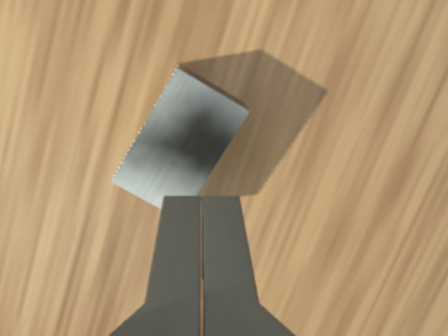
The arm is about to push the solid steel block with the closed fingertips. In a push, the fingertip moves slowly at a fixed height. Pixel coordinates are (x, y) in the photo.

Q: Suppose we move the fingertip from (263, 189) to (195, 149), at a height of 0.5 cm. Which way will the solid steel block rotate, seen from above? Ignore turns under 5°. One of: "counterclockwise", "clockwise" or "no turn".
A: no turn

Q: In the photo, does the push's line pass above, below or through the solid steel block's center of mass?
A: Through it

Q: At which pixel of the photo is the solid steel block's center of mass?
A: (179, 141)
